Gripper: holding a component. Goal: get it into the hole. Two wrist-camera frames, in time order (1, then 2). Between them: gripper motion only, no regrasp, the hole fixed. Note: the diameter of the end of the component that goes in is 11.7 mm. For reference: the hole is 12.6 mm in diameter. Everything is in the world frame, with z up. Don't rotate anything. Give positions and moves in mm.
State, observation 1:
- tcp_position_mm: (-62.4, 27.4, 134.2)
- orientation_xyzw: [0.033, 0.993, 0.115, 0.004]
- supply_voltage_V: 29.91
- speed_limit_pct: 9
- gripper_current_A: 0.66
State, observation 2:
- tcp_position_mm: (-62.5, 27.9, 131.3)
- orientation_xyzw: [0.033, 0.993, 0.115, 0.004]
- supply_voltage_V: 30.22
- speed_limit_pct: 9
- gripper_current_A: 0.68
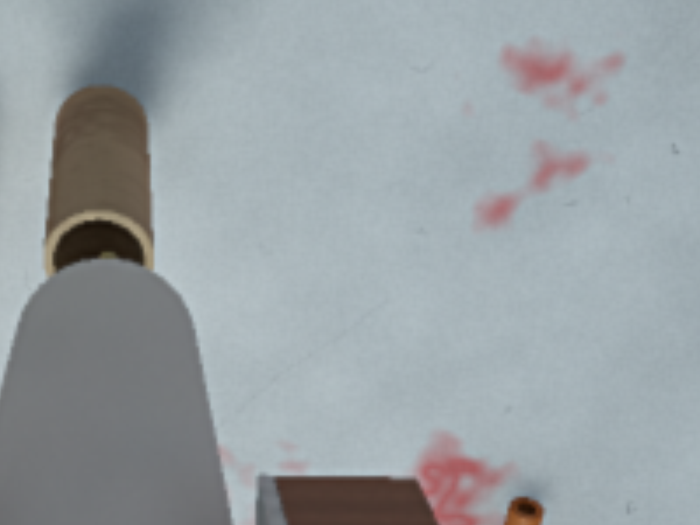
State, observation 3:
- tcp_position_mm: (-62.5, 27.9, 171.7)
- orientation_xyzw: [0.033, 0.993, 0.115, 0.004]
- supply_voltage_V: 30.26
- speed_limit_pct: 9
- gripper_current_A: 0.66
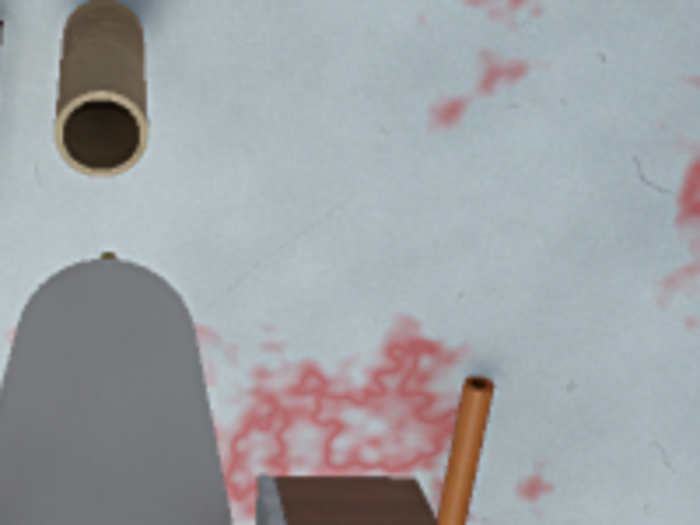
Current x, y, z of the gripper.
(-62.5, 27.9, 171.7)
